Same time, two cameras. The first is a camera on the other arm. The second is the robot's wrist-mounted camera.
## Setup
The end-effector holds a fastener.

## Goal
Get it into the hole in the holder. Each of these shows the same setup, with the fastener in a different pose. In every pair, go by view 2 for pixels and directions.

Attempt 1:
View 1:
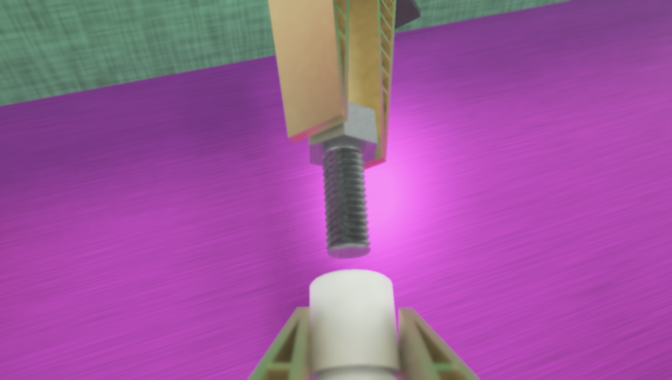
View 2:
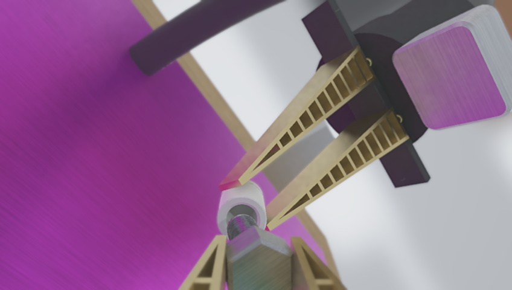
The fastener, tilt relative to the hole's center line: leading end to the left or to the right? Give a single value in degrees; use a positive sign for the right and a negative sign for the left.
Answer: -8.3
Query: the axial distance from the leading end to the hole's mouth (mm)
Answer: 7.3 mm

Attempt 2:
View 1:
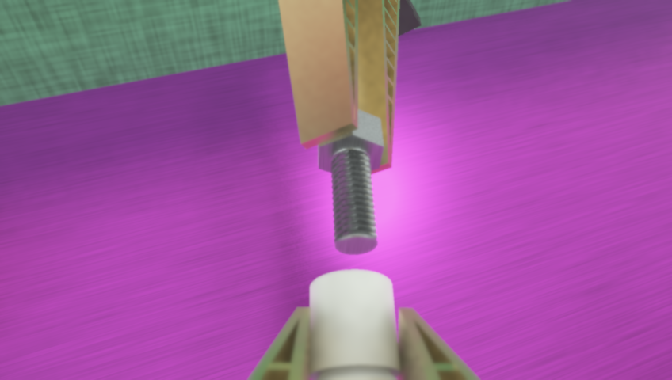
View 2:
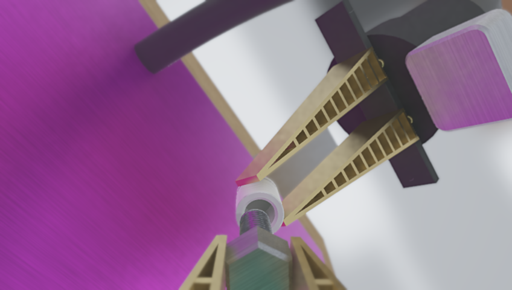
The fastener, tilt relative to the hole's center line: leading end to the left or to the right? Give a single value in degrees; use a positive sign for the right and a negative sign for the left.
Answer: 0.0
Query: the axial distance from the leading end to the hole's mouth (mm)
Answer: 9.6 mm

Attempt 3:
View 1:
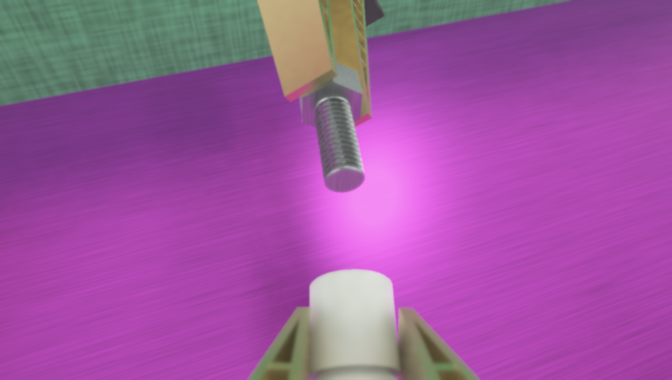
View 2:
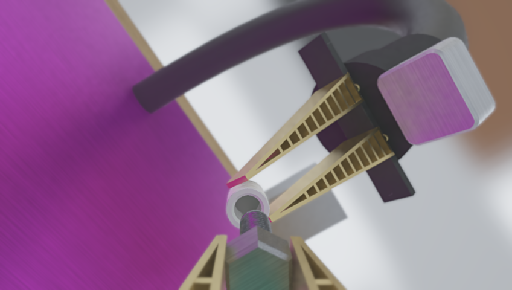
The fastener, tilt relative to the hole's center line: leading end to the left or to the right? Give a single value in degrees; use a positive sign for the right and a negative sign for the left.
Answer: +0.9
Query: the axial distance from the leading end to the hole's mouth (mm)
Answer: 24.8 mm

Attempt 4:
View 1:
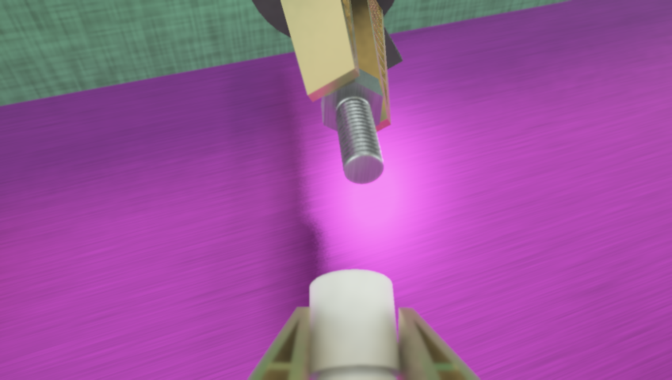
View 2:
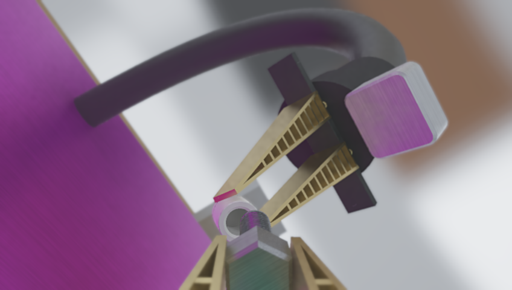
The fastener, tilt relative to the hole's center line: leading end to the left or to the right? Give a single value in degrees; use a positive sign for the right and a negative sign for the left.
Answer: +10.4
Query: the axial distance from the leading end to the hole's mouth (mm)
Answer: 27.1 mm

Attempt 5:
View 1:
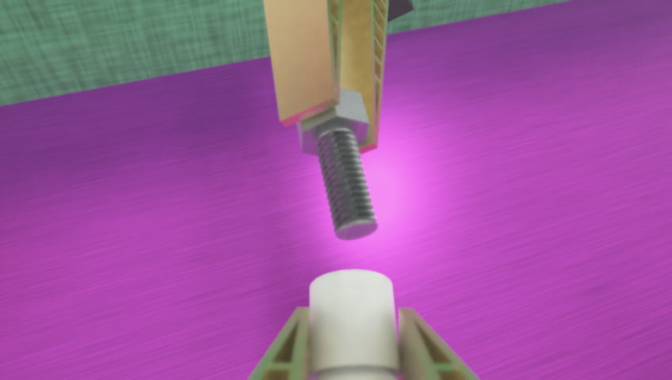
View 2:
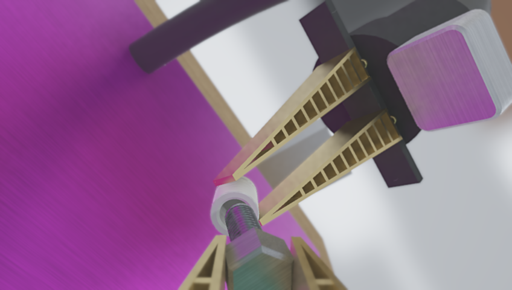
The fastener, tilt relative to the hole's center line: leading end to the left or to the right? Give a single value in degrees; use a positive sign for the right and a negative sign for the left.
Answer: -9.9
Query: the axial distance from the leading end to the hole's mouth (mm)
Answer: 10.7 mm
